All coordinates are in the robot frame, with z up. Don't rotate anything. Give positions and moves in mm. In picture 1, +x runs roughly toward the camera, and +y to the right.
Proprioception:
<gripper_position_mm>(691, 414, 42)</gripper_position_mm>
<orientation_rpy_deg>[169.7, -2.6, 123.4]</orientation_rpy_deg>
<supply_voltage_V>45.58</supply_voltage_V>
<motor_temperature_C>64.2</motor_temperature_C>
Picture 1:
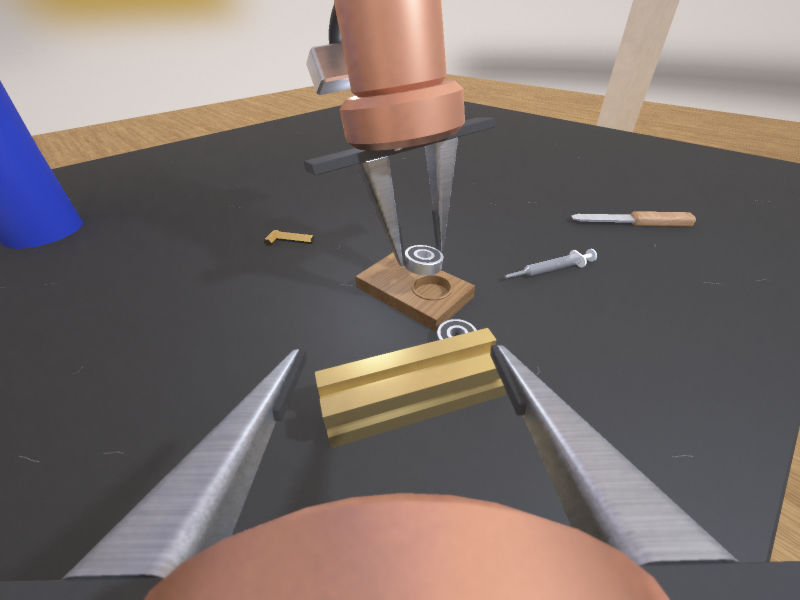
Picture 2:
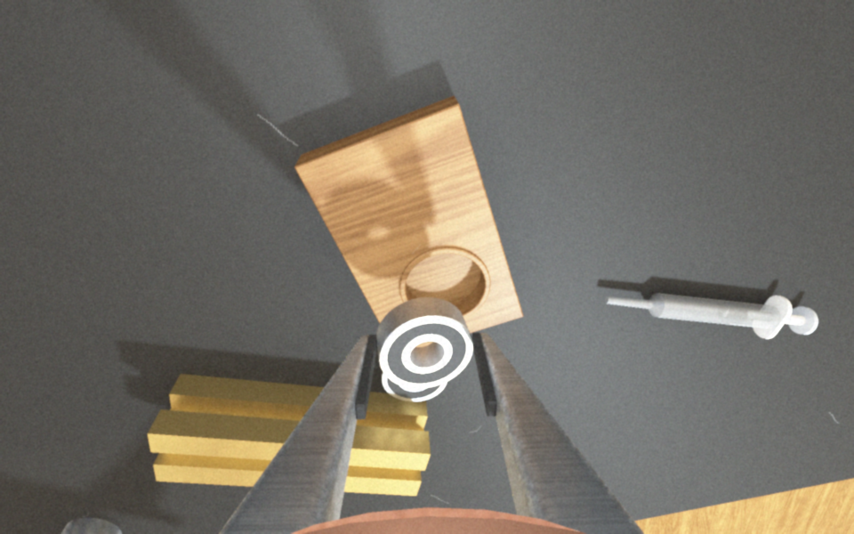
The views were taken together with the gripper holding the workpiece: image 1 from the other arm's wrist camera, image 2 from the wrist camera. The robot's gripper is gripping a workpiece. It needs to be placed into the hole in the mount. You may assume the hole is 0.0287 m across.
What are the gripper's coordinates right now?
(691, 414, 42)
